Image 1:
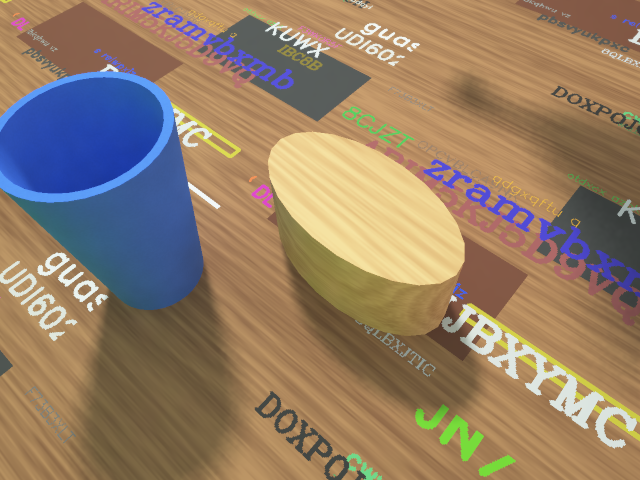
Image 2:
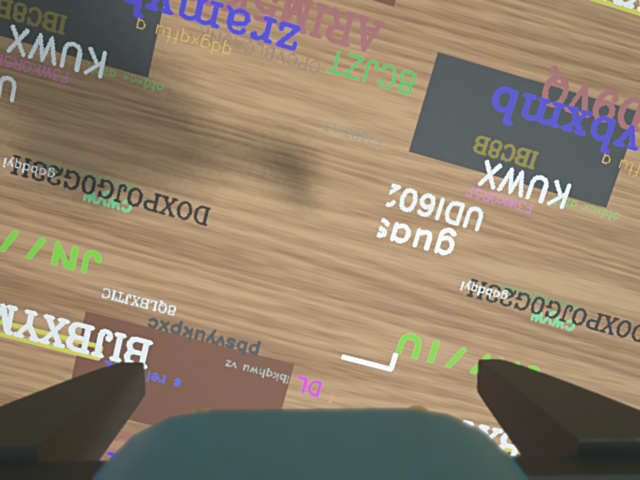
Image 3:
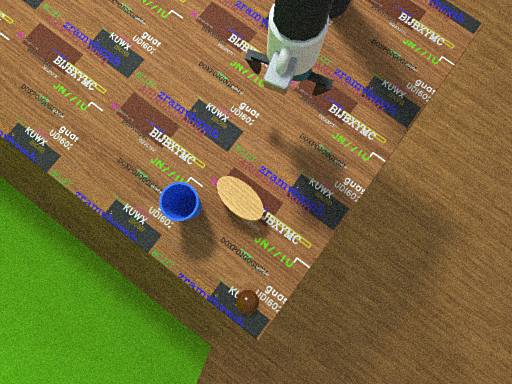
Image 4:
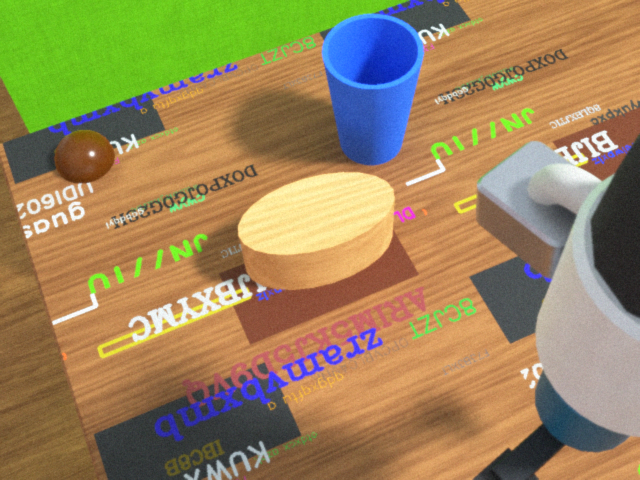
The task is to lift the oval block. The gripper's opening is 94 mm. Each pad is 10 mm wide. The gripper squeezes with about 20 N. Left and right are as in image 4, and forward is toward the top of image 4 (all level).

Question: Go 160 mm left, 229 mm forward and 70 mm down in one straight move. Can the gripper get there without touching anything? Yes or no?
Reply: No
